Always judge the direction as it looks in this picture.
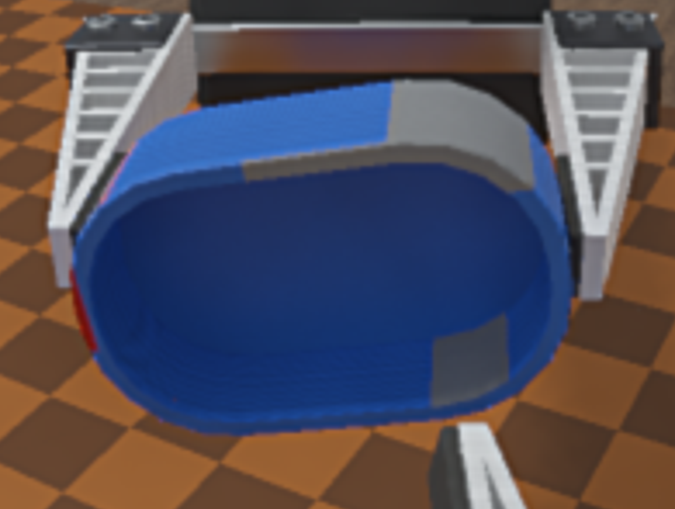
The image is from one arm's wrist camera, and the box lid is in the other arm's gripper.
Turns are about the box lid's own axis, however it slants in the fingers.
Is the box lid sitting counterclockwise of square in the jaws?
yes

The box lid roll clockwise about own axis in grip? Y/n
no
